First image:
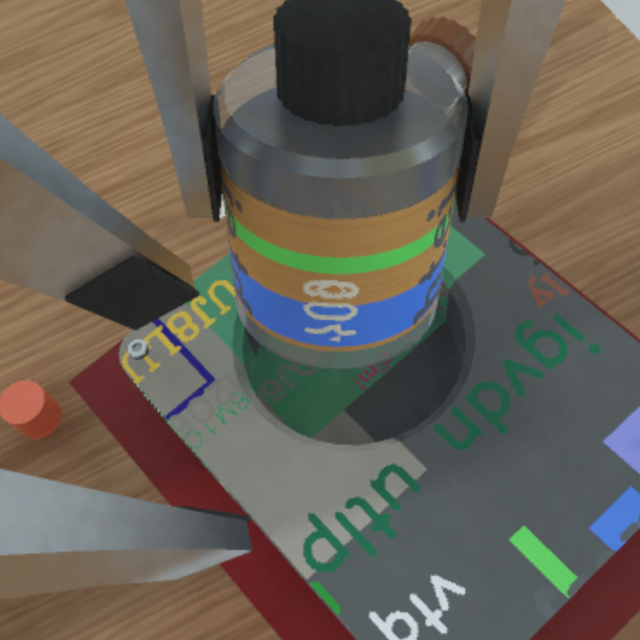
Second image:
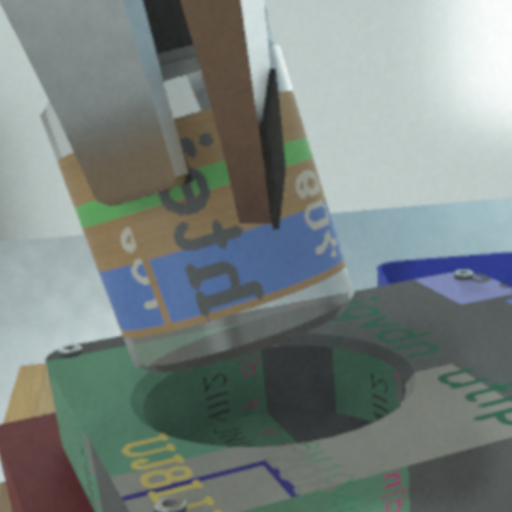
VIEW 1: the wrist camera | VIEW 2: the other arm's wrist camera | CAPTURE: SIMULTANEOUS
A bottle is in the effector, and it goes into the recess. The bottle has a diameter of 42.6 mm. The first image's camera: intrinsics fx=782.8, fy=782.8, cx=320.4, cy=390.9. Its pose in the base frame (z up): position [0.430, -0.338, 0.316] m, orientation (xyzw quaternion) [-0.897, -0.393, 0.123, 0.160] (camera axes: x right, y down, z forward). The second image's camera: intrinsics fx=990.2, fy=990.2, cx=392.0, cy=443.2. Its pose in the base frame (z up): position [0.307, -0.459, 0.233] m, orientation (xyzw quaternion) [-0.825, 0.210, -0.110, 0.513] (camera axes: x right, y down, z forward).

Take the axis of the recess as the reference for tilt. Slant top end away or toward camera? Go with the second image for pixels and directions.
toward

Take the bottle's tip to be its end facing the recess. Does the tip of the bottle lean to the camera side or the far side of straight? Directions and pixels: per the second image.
It leans to the camera side, by 11.4°.

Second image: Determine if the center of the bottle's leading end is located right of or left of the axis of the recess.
Left

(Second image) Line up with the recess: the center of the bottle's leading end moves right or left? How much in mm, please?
4 mm right

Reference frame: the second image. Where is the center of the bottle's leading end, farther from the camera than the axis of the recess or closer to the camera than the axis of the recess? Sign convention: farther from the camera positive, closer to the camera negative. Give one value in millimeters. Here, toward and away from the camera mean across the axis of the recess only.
-1

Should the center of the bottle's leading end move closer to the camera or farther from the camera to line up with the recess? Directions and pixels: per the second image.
Farther

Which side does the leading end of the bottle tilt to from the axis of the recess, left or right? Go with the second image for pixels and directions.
Right

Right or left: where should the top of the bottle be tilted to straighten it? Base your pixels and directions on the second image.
right

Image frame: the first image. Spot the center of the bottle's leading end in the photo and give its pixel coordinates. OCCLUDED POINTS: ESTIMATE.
(336, 299)

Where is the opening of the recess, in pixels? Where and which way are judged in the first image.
(352, 335)

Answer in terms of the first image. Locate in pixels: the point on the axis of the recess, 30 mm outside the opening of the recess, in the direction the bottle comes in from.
(342, 263)

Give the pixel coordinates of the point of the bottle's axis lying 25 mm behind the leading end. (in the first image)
(338, 204)

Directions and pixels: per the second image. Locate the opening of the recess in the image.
(274, 383)

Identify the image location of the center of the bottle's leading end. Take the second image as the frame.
(247, 336)

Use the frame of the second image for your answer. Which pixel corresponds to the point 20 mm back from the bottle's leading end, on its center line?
(212, 231)

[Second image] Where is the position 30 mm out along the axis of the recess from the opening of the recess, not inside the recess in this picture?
(260, 229)

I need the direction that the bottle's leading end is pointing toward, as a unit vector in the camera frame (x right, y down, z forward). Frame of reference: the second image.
[0.28, 0.92, 0.29]

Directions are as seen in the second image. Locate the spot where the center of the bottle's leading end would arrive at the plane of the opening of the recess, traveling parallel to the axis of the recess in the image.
(253, 387)

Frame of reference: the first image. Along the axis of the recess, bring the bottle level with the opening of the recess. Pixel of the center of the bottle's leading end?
(339, 322)

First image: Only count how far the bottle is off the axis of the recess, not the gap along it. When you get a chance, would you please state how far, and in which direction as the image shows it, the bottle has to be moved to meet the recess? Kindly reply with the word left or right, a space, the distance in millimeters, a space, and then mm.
right 2 mm

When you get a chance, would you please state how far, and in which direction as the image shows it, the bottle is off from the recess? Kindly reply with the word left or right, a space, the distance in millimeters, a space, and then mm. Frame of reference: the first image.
left 2 mm
